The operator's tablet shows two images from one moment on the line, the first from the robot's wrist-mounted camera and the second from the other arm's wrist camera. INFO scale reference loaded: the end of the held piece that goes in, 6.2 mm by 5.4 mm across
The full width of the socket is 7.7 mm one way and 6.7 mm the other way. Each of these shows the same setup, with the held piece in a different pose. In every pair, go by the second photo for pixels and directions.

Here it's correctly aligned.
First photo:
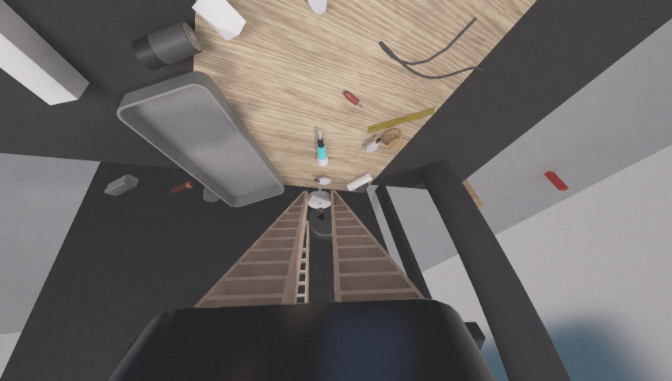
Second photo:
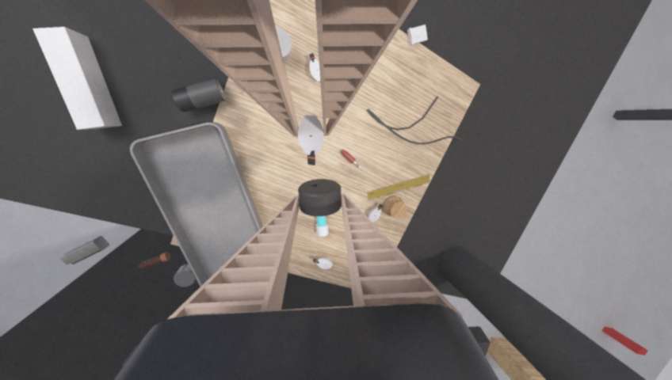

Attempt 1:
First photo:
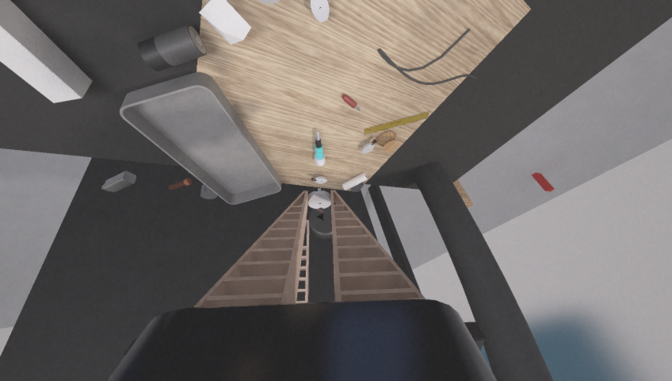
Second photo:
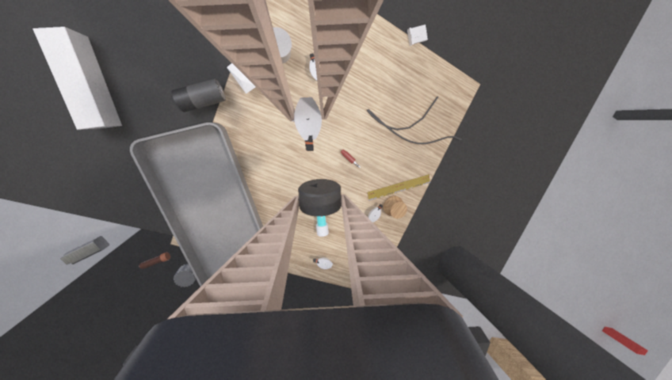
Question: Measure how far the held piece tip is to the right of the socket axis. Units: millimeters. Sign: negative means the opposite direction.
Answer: -0.6
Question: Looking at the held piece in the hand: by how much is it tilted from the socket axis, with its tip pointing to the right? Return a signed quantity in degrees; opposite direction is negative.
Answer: 2
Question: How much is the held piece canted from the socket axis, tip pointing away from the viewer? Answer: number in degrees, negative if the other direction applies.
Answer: -2
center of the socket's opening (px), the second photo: [314, 185]
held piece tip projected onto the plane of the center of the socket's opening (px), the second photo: [313, 187]

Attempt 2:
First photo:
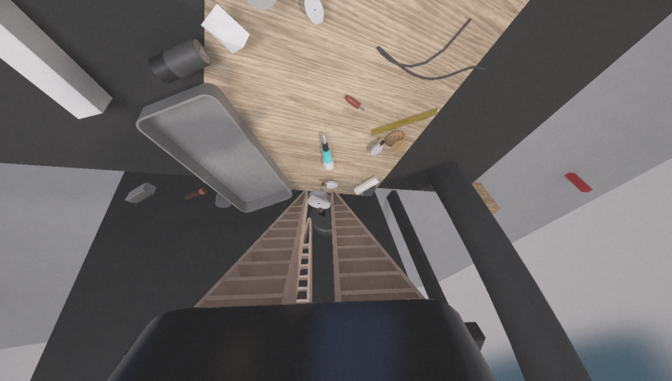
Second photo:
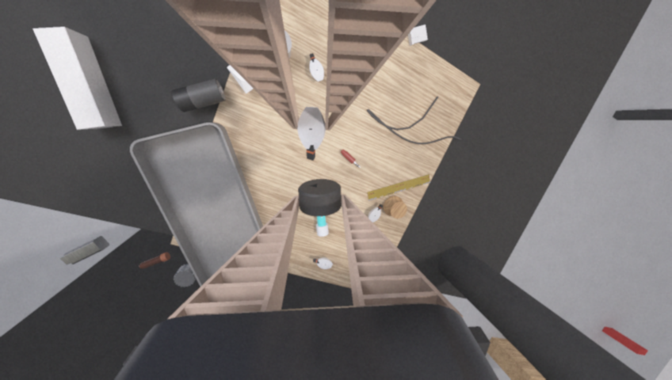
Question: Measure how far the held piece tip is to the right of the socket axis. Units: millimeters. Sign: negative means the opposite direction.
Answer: -0.5
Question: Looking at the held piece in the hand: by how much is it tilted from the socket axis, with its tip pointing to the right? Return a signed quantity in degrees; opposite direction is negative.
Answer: -3
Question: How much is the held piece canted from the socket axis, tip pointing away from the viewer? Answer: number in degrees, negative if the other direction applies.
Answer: 3
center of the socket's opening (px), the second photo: [314, 185]
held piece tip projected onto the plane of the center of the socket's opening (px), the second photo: [313, 188]
